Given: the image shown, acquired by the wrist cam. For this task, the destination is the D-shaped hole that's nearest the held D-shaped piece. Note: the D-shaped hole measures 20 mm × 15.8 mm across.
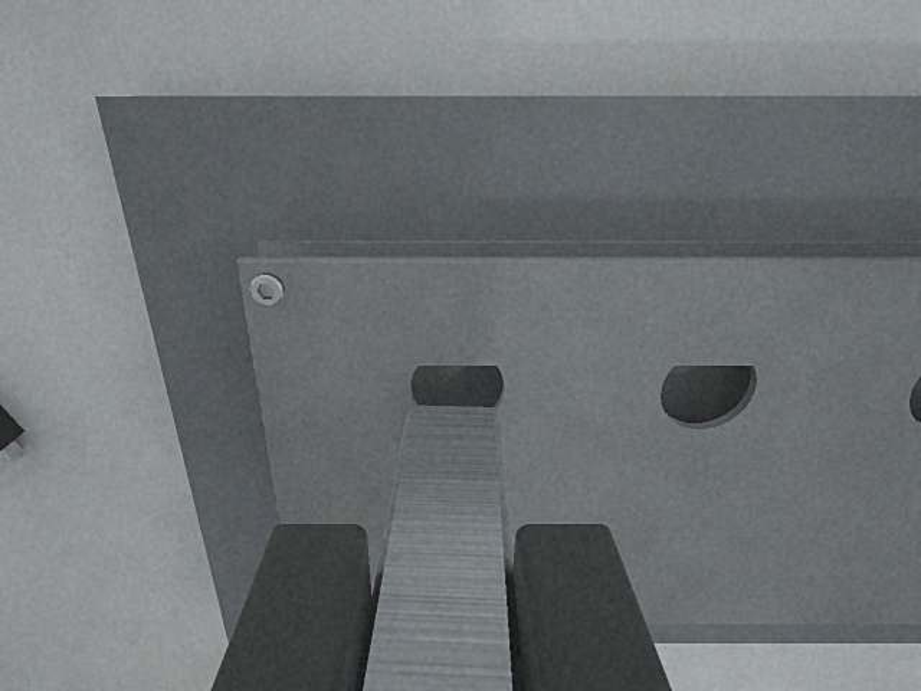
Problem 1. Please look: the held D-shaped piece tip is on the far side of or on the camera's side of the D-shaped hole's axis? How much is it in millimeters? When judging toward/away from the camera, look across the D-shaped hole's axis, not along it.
4 mm to the far side

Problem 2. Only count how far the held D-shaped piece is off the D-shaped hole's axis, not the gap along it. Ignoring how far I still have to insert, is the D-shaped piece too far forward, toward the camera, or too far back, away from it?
It's too far back.

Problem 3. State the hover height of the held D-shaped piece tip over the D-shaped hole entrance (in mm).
8

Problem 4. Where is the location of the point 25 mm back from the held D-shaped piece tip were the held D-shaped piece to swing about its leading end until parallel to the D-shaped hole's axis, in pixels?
[455, 515]

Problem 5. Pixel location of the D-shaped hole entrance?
[457, 389]

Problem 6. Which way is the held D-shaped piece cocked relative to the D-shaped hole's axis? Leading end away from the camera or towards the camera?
towards

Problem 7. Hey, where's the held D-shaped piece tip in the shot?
[452, 429]

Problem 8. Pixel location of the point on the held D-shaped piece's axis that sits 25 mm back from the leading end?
[448, 519]

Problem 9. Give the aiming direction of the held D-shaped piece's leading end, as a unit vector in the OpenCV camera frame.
[0.05, -0.46, 0.89]

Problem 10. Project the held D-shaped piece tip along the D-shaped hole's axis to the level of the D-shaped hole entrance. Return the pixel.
[452, 408]

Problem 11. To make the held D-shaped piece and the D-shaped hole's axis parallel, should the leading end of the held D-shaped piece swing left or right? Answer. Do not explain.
left

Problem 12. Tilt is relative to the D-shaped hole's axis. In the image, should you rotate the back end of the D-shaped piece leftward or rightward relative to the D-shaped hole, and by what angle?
Rightward, 3°
